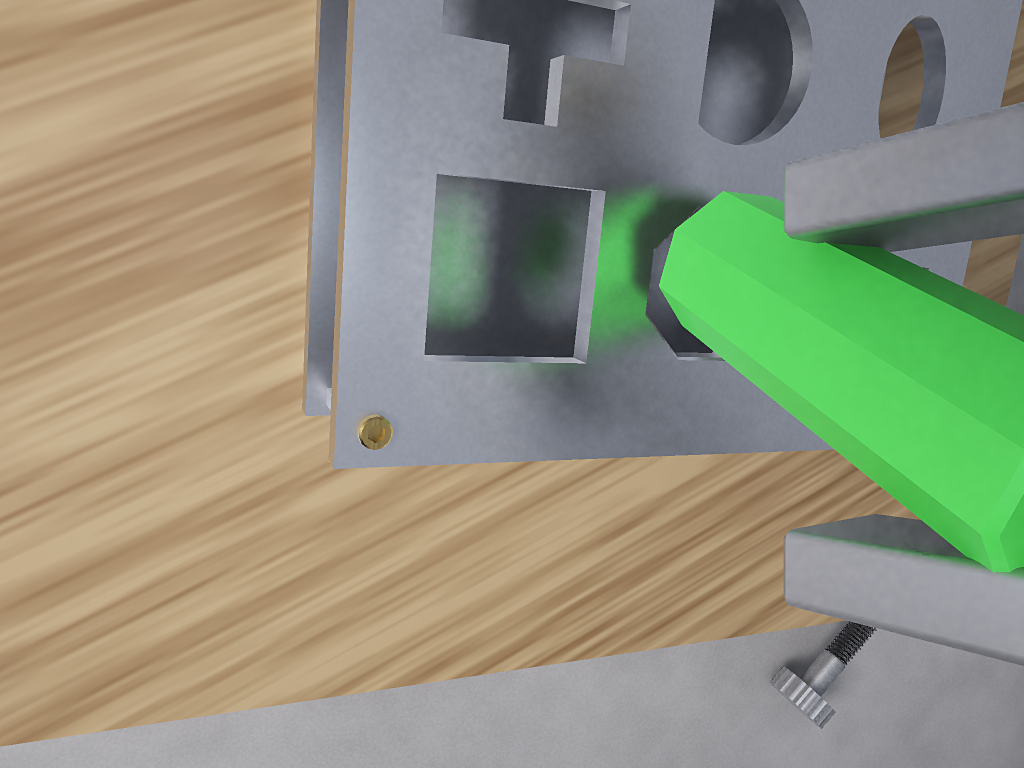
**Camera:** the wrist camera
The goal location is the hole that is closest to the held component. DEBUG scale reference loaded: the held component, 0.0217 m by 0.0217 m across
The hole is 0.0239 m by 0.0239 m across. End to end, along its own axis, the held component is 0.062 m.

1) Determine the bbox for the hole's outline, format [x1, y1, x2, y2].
[649, 210, 775, 358]
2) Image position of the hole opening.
[714, 286]
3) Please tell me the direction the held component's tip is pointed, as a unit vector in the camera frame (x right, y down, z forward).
[-0.34, -0.48, 0.81]
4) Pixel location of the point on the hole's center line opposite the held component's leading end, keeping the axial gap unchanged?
[731, 289]
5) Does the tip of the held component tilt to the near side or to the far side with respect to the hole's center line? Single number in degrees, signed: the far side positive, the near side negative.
-1
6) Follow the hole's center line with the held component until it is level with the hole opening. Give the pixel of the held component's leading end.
[705, 257]
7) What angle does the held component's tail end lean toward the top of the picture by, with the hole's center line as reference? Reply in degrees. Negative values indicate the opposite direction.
-15
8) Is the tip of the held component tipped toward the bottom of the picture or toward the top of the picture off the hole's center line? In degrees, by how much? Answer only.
15° up
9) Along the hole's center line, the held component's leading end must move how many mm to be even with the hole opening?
4 mm
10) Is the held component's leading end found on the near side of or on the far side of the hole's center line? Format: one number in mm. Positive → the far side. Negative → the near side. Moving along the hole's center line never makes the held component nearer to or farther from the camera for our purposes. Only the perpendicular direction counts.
-3
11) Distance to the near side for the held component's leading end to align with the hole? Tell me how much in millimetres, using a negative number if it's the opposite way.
-3
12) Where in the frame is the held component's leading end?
[722, 260]
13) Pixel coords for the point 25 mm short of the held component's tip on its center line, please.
[828, 327]
